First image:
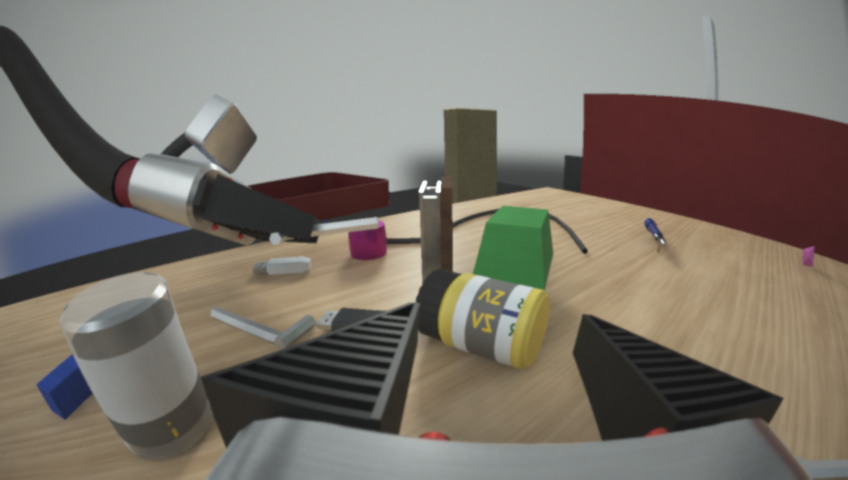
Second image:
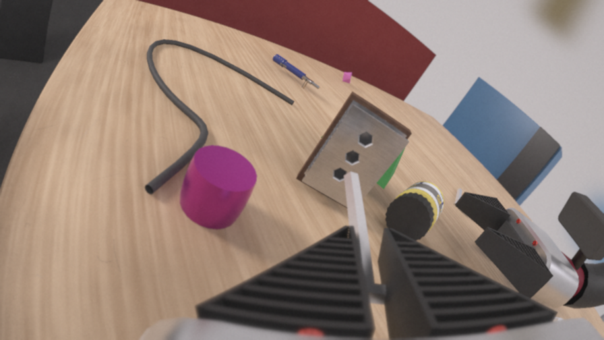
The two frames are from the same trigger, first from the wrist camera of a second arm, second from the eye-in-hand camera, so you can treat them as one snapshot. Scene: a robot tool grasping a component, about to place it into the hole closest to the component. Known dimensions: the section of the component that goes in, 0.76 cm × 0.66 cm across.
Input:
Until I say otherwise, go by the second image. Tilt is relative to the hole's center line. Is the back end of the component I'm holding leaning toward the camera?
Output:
No.

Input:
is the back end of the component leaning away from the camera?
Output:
yes

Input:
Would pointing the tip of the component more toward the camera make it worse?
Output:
Yes

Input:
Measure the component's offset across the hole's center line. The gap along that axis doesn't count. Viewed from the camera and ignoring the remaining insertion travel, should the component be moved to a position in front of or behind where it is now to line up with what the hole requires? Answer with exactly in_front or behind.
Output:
behind

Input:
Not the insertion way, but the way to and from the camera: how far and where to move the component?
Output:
3.3 mm farther from the camera

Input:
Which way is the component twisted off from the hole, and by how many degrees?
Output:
Counterclockwise, 10°

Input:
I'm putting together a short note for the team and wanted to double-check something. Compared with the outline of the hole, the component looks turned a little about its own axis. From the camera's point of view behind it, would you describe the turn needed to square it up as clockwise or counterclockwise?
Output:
Clockwise

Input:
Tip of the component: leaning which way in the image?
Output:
Left

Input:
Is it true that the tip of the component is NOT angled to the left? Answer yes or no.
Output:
no

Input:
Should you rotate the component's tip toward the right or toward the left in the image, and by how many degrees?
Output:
Toward the right, 7°
